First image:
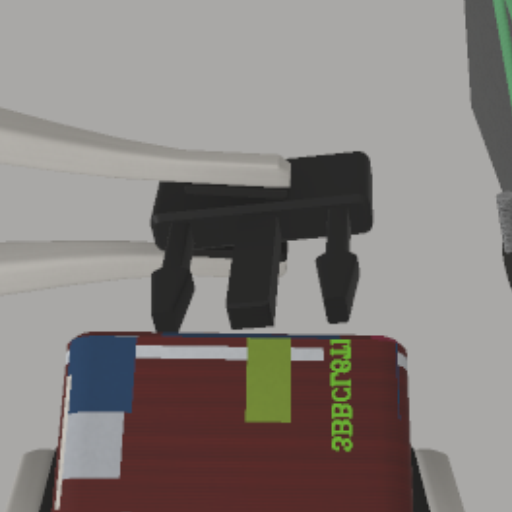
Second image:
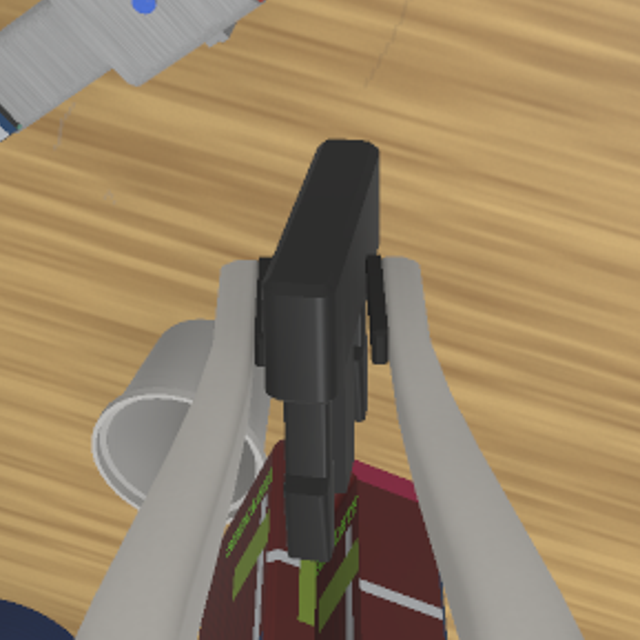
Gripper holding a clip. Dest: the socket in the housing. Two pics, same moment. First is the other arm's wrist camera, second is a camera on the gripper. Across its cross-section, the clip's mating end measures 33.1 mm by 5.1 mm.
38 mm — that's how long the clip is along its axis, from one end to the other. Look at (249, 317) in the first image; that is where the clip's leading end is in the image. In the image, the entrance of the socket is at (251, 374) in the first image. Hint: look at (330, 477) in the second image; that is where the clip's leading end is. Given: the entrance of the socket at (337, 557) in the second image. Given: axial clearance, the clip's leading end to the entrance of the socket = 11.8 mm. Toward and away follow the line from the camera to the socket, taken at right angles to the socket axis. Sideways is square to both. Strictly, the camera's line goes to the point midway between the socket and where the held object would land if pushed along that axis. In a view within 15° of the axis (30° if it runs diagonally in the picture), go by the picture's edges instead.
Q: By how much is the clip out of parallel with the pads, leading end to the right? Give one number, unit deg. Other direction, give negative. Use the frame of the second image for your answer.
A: 0.0
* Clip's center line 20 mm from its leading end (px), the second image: (328, 339)
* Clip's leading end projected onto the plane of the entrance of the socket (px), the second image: (291, 543)
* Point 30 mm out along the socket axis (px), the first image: (255, 191)
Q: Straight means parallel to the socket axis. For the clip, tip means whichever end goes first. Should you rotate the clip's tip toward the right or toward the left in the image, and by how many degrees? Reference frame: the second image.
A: Toward the left, 25.2°
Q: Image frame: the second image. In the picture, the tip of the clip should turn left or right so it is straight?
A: left
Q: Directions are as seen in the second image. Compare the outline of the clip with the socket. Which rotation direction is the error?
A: Clockwise
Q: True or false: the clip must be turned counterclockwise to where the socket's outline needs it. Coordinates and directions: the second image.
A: True
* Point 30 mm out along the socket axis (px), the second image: (442, 384)
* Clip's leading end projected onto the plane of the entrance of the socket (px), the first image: (248, 391)
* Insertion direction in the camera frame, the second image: [-0.42, 0.84, 0.34]
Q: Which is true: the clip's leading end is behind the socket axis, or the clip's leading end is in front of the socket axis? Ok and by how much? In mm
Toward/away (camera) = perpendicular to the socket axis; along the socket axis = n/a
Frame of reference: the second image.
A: 3.0 mm in front
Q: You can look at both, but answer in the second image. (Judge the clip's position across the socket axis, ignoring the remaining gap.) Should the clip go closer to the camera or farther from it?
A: Farther
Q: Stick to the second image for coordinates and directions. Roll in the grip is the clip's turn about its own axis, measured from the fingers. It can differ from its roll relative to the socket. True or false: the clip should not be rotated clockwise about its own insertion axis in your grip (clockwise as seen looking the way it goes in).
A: True
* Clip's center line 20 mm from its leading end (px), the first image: (258, 239)
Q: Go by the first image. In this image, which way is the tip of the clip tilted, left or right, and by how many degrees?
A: Left, 3.5 degrees
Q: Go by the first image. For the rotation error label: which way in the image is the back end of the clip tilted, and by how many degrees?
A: Right, 3.5°
